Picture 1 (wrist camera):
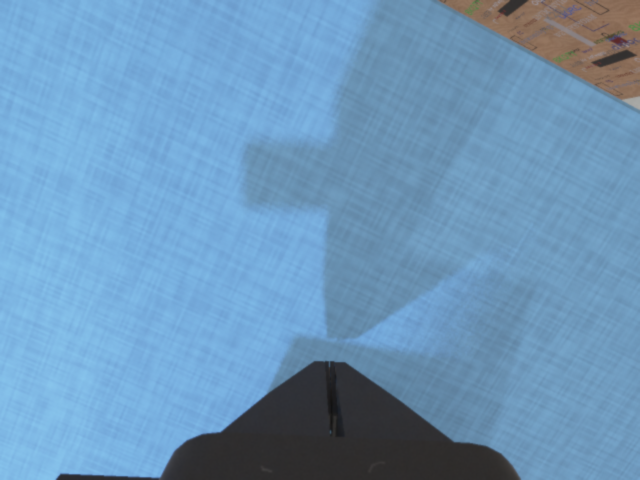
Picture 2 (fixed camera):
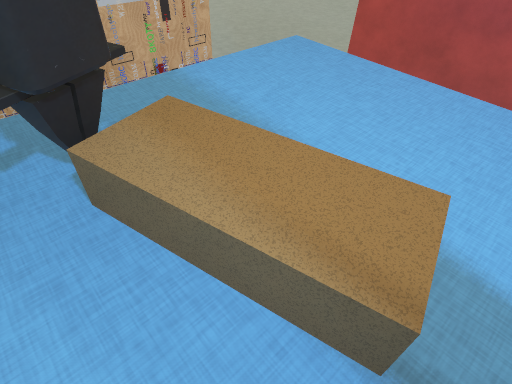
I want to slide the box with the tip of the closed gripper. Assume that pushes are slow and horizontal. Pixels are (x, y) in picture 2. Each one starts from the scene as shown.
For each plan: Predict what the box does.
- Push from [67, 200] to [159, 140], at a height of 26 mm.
It slides, and turns clockwise by about 30° (seen from above).
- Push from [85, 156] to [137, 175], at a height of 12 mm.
It slides along with almost no turn.
